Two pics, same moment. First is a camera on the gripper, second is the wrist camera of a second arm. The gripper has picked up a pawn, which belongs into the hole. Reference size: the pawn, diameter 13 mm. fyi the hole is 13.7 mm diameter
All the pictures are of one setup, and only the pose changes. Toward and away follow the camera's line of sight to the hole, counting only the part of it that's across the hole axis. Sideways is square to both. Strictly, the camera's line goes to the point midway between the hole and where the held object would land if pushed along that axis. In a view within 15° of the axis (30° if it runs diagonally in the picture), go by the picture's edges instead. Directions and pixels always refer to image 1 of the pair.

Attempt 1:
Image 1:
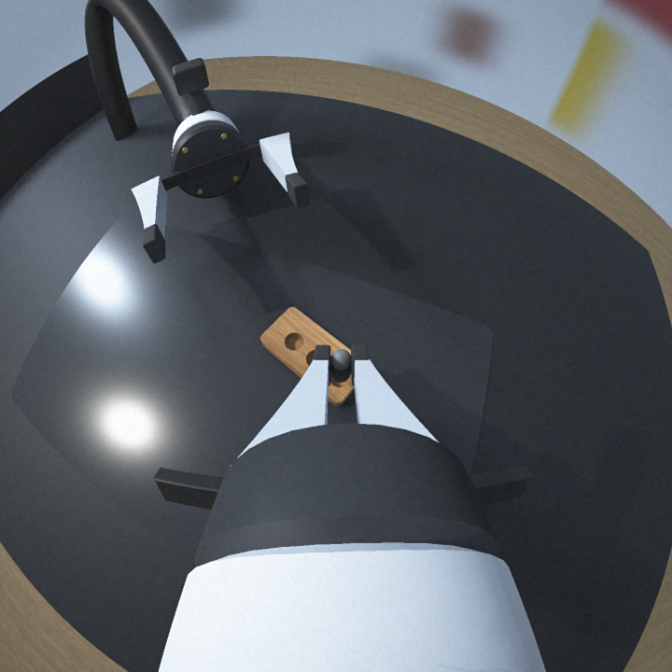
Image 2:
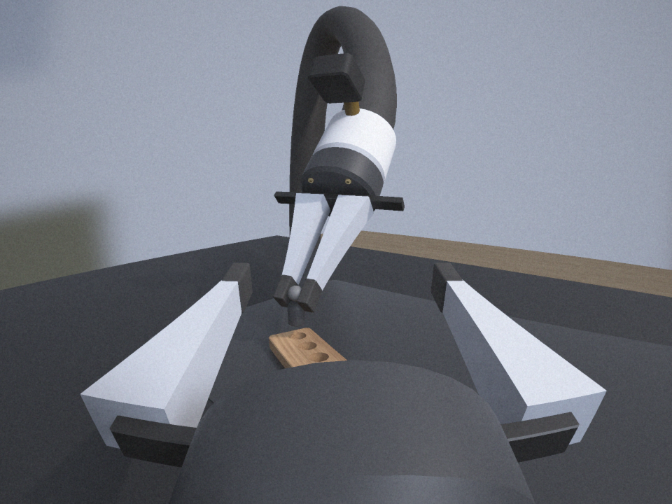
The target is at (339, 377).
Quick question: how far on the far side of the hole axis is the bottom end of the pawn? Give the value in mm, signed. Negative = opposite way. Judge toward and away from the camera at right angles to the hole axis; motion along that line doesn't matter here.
-0.2

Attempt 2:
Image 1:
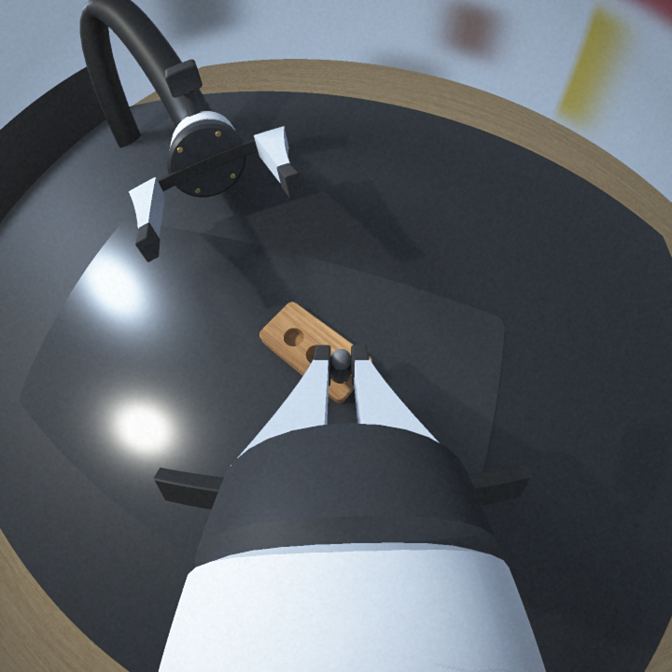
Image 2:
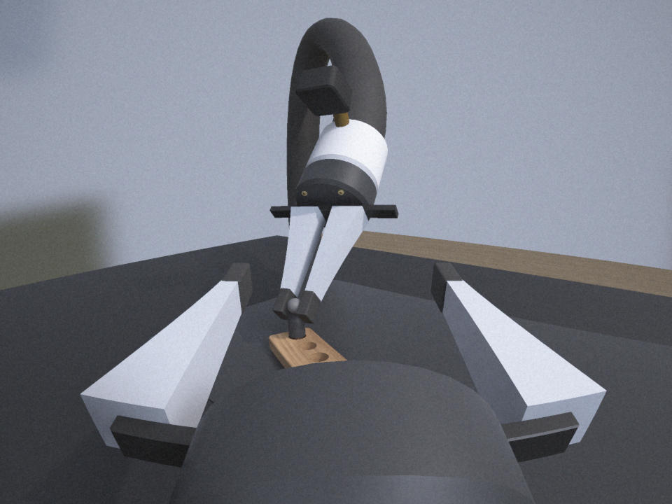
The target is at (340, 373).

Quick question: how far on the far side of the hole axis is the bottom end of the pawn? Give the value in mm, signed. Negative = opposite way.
0.0

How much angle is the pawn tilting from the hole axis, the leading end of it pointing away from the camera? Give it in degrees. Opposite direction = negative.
0

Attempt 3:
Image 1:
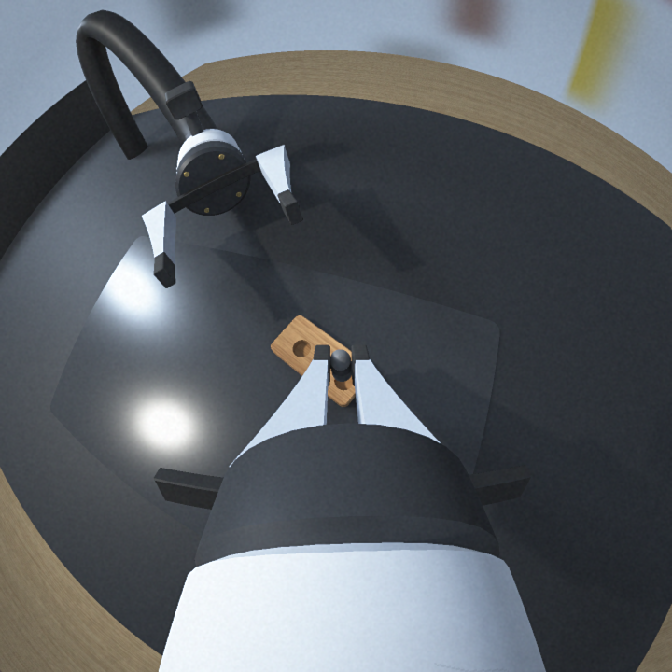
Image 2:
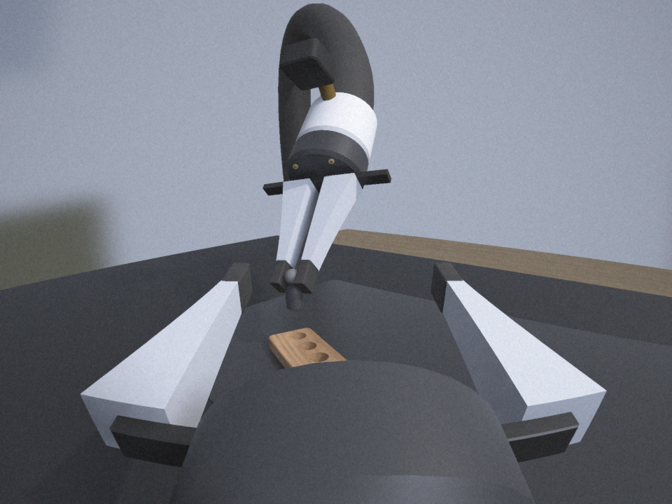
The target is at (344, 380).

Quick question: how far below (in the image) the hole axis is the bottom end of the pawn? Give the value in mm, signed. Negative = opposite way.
0.2

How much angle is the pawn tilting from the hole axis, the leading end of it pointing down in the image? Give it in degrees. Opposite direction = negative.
0

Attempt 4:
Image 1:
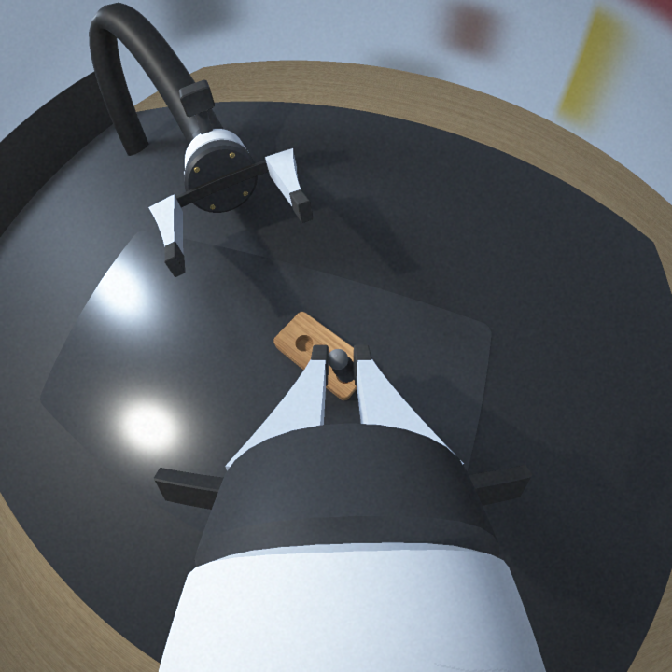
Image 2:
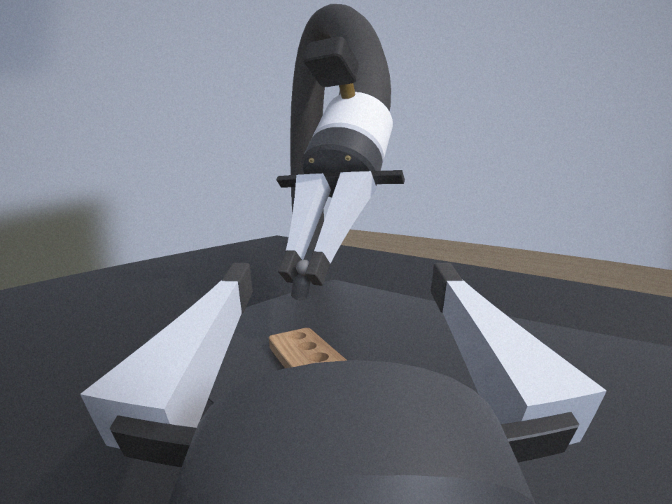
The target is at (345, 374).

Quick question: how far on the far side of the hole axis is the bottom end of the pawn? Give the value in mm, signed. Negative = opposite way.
-8.0

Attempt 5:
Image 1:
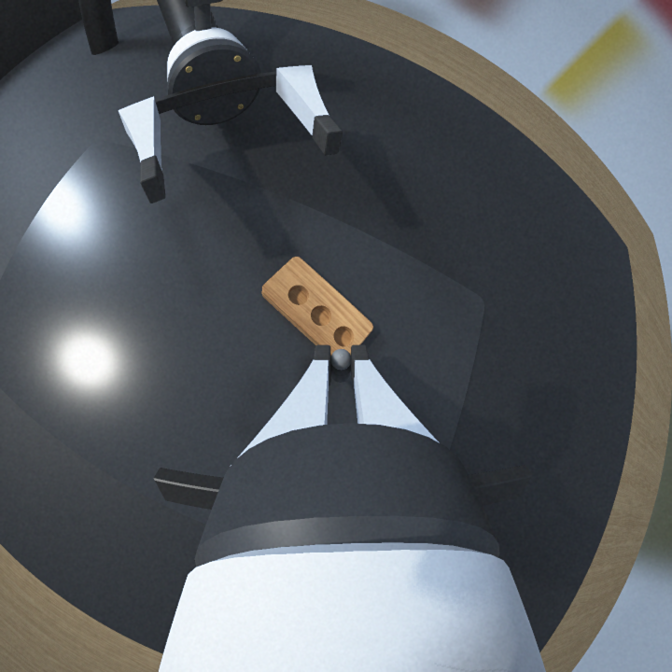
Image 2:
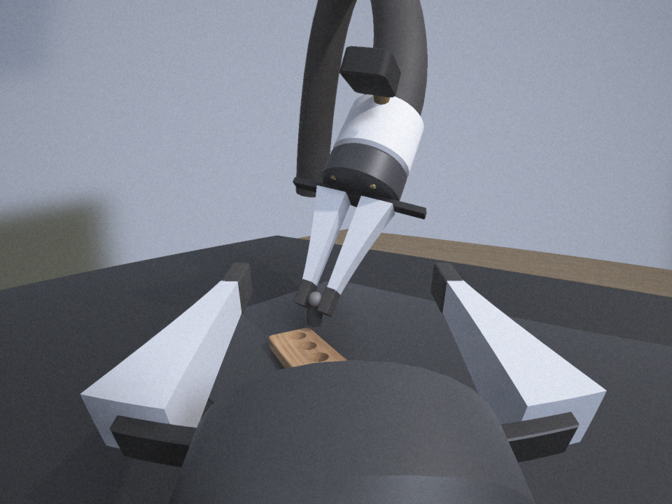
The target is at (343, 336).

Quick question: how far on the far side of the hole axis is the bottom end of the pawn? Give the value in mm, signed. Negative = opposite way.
-13.7

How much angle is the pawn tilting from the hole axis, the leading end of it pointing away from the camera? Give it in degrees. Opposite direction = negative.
6

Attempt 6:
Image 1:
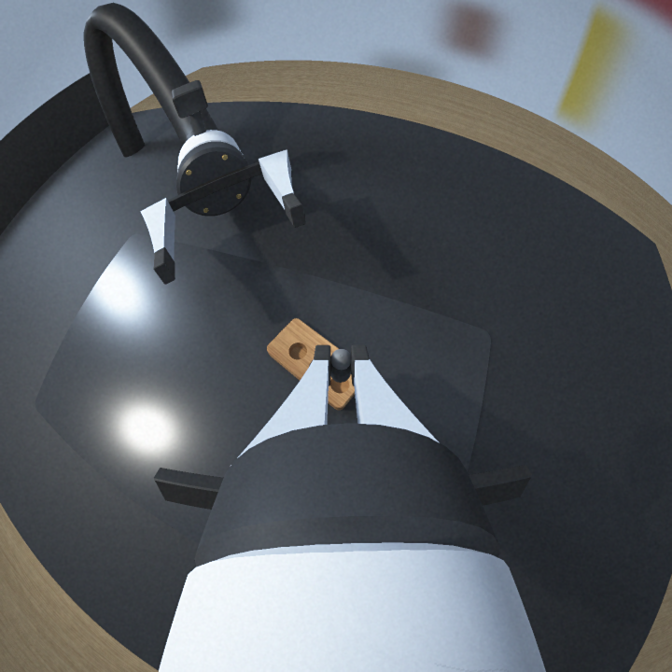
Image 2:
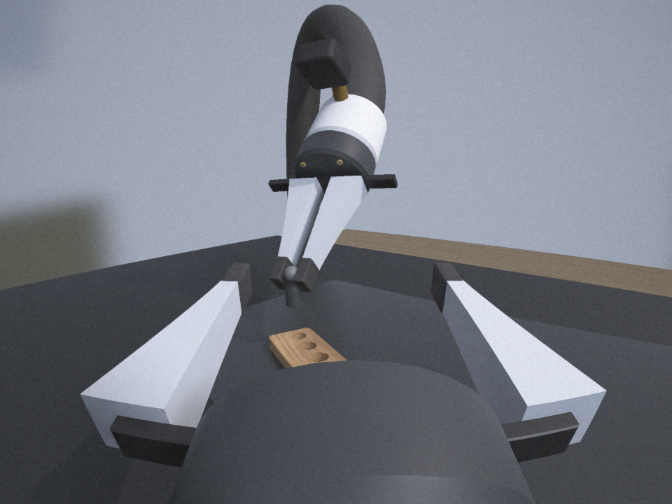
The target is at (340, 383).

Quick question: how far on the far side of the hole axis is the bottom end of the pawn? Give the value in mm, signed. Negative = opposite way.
0.0

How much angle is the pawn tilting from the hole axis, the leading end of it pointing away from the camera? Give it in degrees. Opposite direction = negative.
0
